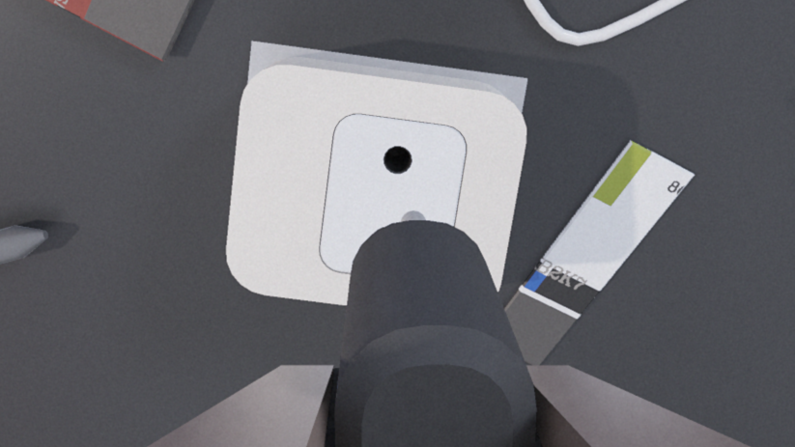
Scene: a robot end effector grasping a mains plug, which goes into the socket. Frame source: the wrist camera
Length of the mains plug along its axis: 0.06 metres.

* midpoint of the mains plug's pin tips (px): [412, 275]
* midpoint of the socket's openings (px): [391, 200]
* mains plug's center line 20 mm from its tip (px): [418, 323]
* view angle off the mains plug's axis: 20°
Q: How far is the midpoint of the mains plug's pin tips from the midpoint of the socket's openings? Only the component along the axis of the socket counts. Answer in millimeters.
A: Hard to tell from nearly end-on: about 29 to 48 mm. A side view would help.
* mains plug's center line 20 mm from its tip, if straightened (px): [418, 323]
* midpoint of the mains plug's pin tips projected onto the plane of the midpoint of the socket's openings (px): [405, 206]
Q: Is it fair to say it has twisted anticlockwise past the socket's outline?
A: Yes
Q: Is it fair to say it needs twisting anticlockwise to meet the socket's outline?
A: No
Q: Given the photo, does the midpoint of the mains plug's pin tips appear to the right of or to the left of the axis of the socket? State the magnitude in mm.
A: right, 3 mm
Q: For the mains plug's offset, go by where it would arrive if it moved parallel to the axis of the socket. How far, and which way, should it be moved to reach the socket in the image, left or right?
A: 3 mm left
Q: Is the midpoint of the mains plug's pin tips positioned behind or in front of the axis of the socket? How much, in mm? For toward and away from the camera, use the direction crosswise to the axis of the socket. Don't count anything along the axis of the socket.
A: behind, 2 mm
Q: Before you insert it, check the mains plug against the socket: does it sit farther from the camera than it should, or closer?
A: Farther
